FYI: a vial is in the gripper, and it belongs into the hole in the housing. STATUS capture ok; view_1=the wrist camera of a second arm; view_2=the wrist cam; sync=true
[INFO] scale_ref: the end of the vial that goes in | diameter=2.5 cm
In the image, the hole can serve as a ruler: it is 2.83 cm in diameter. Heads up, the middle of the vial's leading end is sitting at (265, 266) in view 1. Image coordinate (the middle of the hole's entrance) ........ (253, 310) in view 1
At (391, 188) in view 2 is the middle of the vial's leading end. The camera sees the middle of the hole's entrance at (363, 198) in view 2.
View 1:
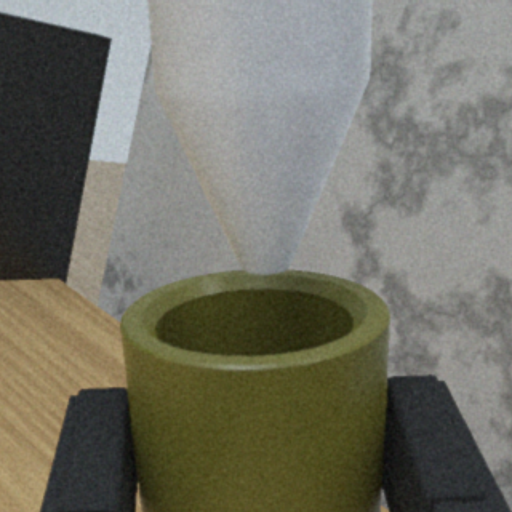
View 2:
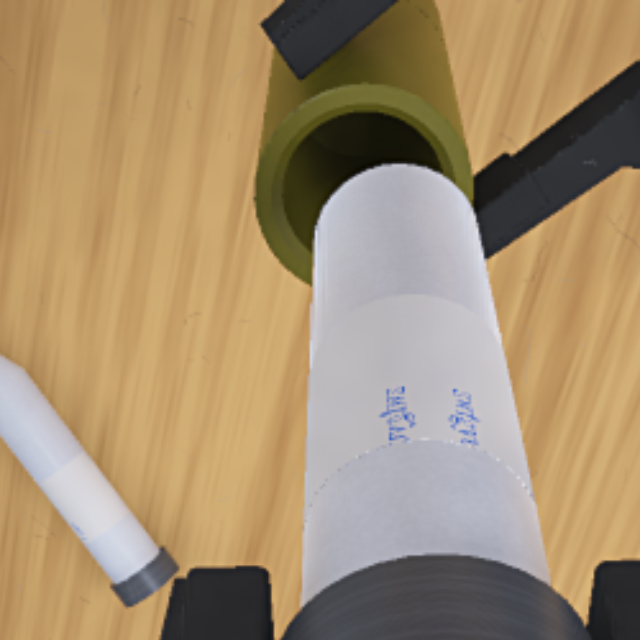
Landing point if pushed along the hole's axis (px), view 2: (389, 169)
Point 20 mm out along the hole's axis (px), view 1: (248, 167)
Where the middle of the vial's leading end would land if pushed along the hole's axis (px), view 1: (267, 326)
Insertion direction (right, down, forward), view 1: [0.06, 0.90, 0.44]
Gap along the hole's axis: 8 mm
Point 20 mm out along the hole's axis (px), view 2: (364, 246)
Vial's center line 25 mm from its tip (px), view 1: (260, 59)
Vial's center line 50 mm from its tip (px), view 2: (403, 331)

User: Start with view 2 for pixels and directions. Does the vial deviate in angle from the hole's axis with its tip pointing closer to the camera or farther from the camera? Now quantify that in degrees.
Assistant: 0°

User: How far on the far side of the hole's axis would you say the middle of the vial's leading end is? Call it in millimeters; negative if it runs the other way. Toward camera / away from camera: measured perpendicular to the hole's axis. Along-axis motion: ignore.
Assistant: -5

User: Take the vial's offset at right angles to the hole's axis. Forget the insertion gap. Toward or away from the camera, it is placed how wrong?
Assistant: Too much toward the camera
